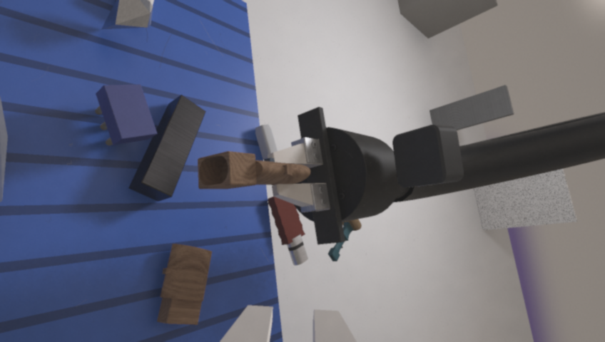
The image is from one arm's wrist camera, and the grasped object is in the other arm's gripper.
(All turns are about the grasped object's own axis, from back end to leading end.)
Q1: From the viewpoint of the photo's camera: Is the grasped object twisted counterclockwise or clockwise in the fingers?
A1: Clockwise
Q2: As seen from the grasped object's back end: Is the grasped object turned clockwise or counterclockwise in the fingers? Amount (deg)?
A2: 5.2 degrees counterclockwise
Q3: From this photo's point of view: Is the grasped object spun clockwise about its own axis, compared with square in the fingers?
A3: Yes
